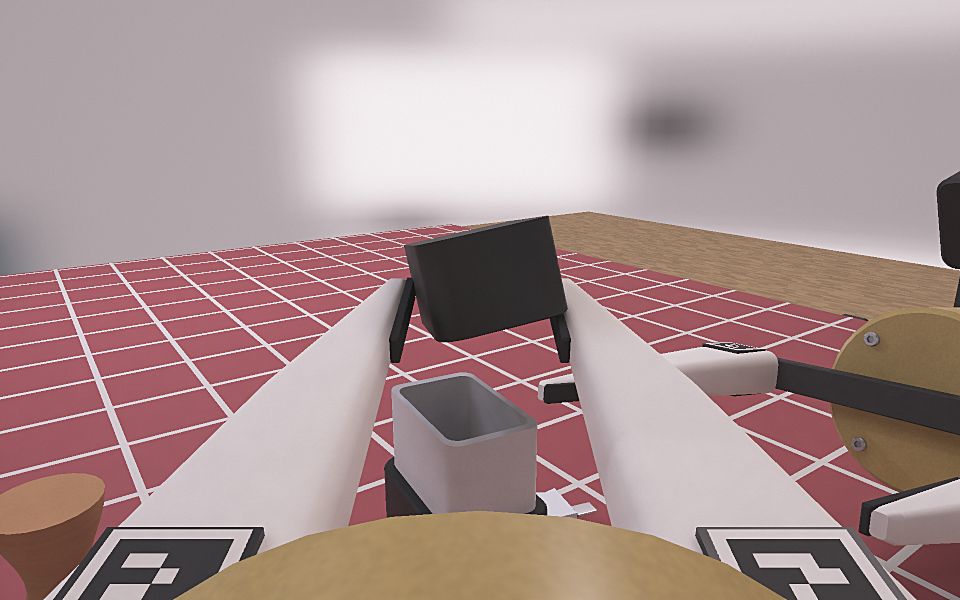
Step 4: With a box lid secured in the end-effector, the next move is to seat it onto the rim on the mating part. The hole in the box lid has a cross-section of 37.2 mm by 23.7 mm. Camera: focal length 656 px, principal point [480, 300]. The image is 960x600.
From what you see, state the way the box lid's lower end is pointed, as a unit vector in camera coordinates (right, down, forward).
[0.22, 0.97, 0.12]
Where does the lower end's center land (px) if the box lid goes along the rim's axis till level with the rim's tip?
[488, 394]
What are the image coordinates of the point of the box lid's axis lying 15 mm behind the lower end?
[474, 253]
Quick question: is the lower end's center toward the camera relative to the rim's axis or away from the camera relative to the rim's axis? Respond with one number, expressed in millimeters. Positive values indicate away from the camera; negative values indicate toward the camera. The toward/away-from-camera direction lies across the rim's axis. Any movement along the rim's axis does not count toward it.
6
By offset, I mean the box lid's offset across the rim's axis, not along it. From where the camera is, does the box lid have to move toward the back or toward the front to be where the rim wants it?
front
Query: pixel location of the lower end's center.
[488, 317]
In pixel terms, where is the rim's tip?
[460, 404]
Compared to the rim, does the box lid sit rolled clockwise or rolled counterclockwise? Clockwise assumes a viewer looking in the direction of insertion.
Clockwise
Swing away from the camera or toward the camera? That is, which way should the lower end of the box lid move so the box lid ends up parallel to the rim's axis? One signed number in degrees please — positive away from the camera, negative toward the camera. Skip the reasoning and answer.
9
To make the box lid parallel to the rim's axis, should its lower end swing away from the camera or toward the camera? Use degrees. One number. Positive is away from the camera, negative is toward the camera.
9
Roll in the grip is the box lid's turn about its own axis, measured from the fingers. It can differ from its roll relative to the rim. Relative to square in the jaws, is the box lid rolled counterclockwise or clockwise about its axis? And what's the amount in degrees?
Counterclockwise, 11 degrees
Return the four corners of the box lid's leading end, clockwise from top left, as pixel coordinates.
[420, 321], [525, 295], [576, 311], [439, 346]
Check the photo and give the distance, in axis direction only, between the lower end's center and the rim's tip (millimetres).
19 mm
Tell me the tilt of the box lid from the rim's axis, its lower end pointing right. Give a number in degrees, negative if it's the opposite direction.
12
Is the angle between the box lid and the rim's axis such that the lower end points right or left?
Right
